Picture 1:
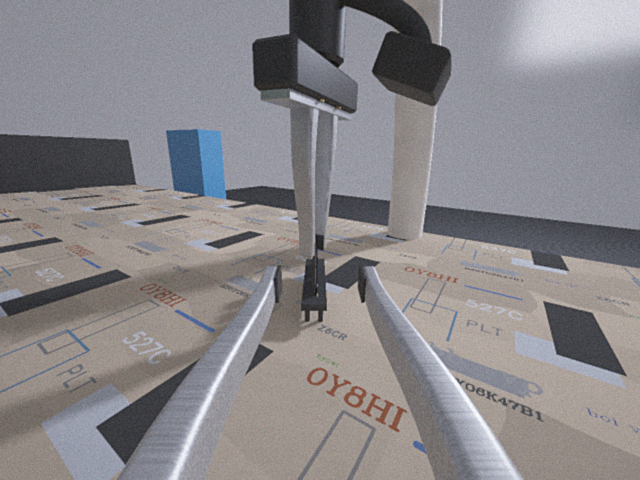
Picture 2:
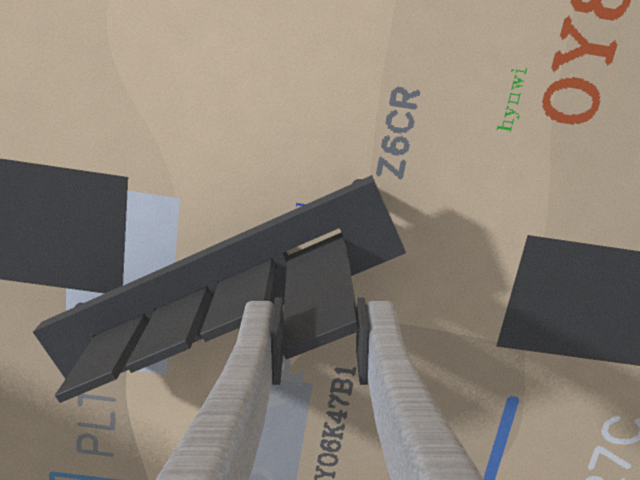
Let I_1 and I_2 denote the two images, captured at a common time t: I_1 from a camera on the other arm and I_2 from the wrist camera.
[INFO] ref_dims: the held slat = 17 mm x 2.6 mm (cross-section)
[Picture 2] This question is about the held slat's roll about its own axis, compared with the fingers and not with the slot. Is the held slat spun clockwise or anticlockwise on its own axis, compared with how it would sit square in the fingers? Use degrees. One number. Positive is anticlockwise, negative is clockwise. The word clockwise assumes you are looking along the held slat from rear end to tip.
23
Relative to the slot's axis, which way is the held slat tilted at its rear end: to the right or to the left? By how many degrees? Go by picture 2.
Right, 1°
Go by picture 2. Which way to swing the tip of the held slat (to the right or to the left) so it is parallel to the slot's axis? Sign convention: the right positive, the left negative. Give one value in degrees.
1
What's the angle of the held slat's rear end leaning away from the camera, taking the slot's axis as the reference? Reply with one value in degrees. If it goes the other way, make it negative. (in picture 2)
-1
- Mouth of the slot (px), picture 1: (315, 291)
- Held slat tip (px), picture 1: (313, 291)
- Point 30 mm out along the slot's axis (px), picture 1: (316, 263)
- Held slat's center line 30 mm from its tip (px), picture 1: (314, 263)
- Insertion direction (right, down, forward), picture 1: [-0.03, 0.95, 0.31]
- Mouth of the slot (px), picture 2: (313, 246)
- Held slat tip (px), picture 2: (316, 253)
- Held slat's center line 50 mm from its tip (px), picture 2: (320, 338)
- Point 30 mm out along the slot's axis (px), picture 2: (311, 291)
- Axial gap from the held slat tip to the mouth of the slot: 0.4 mm
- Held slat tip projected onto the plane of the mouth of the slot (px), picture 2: (316, 252)
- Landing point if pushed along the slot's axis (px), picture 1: (313, 291)
